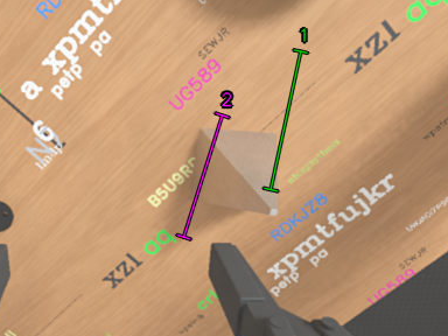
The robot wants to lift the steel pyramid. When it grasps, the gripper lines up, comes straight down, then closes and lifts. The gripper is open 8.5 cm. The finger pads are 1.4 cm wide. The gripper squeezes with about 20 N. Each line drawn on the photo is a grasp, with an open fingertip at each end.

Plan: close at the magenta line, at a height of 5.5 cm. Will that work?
No.
